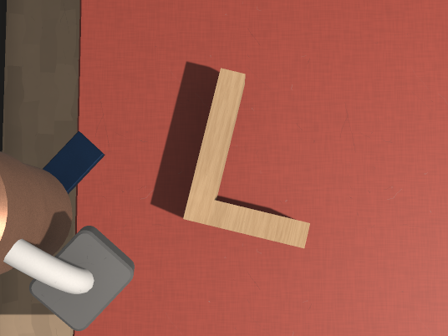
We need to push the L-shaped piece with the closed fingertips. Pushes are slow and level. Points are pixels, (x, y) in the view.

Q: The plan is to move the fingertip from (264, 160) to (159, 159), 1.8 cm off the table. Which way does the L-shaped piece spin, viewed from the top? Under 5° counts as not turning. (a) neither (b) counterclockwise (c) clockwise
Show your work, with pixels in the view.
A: In the view, it goes mostly left.
The center of mass is at (231, 177).
The push's line passes above the center of mass.
Pushing left, above the center of mass, turns it counterclockwise.
Answer: b
